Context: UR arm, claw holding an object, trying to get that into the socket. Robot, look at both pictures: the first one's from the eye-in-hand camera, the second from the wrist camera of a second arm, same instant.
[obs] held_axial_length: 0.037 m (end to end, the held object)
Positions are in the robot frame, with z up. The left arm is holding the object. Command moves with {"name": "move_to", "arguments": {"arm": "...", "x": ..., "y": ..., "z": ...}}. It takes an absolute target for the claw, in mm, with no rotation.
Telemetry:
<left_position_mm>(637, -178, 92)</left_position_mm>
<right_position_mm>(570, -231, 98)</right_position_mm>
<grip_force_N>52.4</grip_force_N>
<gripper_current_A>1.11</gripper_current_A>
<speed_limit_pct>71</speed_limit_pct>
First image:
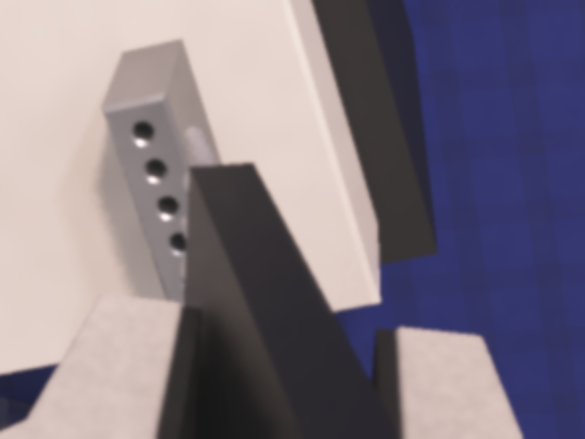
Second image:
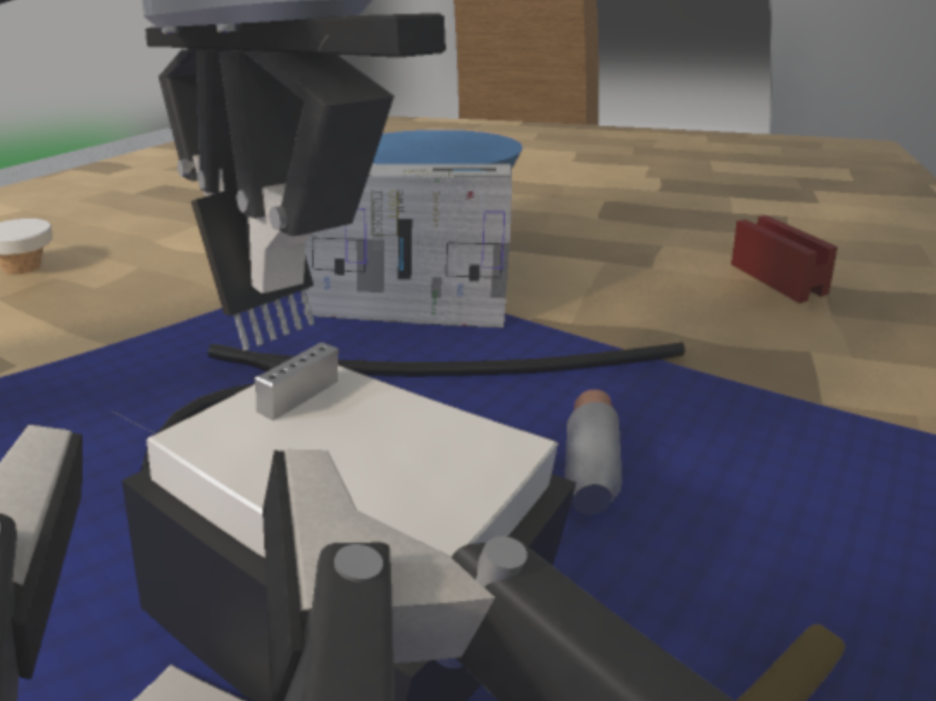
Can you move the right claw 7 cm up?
{"name": "move_to", "arguments": {"arm": "right", "x": 570, "y": -231, "z": 168}}
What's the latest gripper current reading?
1.11 A
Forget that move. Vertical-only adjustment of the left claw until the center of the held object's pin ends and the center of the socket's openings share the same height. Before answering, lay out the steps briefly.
Now at (637, -178, 92)
Move by (0, 0, -7)
x: 637 + 0 = 637
y: -178 + 0 = -178
z: 92 - 7 = 85
Answer: {"name": "move_to", "arguments": {"arm": "left", "x": 637, "y": -178, "z": 85}}
